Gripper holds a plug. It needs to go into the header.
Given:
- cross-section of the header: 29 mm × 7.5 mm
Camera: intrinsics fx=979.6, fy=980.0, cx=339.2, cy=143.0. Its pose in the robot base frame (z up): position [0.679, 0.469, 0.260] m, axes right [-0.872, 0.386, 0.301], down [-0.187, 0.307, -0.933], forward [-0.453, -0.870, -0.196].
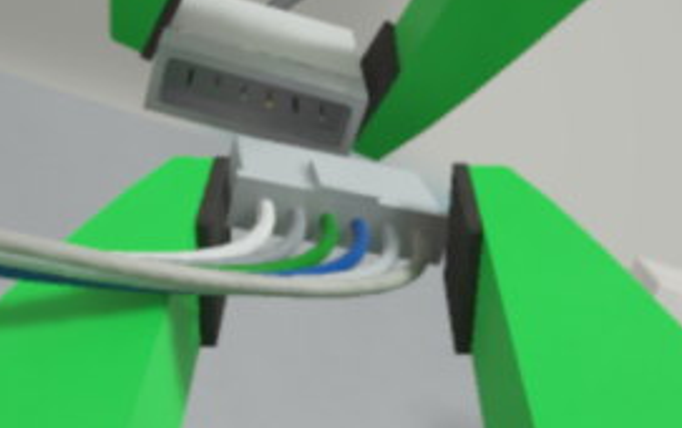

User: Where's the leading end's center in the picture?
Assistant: (322, 174)
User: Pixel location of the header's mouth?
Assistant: (255, 104)
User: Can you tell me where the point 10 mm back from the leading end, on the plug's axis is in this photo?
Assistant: (332, 199)
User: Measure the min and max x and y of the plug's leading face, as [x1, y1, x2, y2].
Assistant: [223, 133, 417, 212]
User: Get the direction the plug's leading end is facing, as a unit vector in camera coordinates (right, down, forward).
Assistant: [-0.17, -0.32, 0.93]
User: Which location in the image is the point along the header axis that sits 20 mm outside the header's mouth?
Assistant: (252, 156)
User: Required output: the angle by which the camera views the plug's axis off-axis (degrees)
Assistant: 23°
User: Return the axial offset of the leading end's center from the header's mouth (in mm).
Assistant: 8.2 mm
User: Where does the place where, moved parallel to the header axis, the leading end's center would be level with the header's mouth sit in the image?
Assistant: (320, 152)
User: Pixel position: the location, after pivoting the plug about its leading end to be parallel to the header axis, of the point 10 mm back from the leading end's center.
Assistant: (324, 204)
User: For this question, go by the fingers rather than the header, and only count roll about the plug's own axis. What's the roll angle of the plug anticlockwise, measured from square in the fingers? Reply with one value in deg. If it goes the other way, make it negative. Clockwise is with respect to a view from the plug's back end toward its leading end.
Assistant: -14
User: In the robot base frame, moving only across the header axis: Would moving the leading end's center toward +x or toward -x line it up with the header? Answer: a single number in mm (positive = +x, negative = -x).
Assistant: 11.4
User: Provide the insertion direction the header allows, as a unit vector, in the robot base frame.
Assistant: [-0.30, -0.94, 0.16]
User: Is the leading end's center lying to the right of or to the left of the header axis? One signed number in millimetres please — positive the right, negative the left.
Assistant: 9.7
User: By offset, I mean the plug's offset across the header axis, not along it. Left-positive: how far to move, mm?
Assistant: 9.7 mm
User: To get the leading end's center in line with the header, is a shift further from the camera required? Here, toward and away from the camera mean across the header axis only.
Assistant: No
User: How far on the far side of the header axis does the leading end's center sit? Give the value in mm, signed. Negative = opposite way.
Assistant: 8.1
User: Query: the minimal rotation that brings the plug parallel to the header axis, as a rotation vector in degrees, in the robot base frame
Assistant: [-5, 1, -5]
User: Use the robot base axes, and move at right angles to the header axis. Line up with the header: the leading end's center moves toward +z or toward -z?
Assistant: +z
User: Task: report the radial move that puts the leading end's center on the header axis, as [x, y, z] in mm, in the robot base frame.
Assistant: [11.4, -2.8, 4.6]
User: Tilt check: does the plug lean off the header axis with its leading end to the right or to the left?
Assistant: Left
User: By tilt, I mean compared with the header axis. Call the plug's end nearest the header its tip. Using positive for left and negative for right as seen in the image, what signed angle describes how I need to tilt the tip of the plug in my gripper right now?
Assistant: -6°
